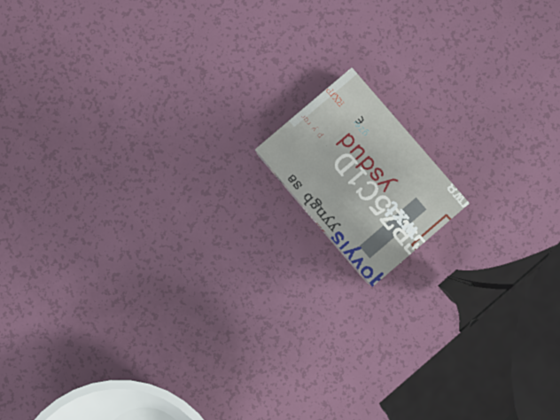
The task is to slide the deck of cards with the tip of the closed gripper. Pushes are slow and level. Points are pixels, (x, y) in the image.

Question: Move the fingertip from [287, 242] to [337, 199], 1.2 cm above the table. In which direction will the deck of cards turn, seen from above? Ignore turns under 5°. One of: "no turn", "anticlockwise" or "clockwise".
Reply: no turn
